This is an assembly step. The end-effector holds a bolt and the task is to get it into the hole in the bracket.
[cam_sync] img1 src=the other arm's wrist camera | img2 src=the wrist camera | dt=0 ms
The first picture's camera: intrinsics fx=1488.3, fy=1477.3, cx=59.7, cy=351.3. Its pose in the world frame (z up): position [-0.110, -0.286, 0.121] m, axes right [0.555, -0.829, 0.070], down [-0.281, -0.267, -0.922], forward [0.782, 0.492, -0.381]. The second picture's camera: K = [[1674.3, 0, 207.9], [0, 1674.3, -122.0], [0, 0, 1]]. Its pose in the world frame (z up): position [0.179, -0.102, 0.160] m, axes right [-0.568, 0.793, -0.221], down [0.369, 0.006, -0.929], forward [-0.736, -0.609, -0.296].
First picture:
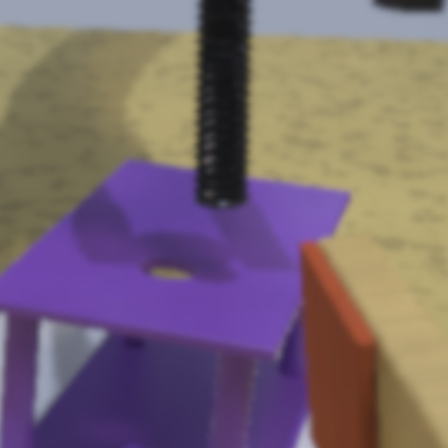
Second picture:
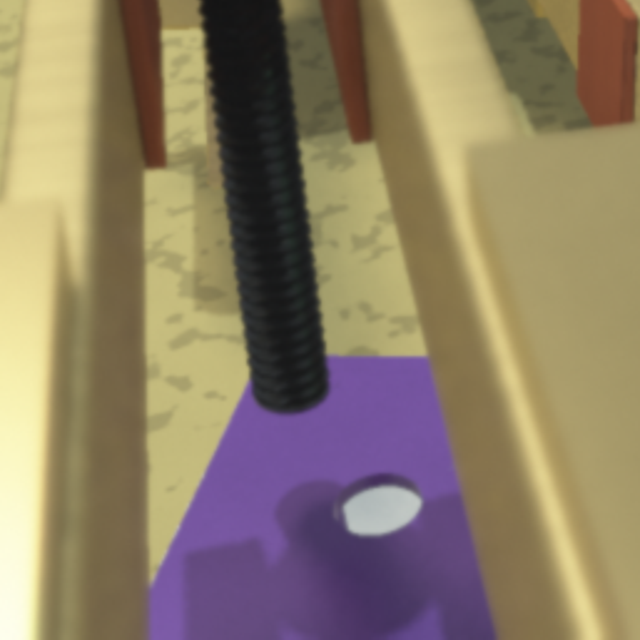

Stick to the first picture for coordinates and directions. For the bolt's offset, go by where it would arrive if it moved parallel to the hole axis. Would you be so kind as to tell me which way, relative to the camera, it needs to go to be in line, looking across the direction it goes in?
Away from the camera
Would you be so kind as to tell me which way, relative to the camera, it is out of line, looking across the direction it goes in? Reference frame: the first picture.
Toward the camera
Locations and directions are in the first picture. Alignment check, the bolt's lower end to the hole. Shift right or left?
left
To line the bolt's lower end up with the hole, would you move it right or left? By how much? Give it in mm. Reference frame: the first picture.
left, 6.4 mm
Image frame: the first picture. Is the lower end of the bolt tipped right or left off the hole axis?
right
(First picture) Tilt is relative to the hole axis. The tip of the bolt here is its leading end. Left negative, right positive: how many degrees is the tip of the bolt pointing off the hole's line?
5°
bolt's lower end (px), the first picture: [220, 201]
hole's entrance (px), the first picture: [168, 268]
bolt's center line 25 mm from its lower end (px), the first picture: [224, 23]
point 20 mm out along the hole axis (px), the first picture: [182, 135]
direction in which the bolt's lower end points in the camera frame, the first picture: [0.02, 0.92, 0.39]
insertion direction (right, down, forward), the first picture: [-0.07, 0.92, 0.38]
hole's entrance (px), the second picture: [377, 503]
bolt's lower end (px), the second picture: [291, 392]
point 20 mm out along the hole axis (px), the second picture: [337, 329]
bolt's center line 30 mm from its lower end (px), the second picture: [255, 117]
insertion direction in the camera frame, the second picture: [0.22, 0.93, 0.30]
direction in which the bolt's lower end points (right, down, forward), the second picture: [0.13, 0.95, 0.30]
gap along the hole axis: 11.7 mm
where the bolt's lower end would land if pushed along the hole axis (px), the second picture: [315, 490]
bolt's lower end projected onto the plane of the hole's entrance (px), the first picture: [211, 279]
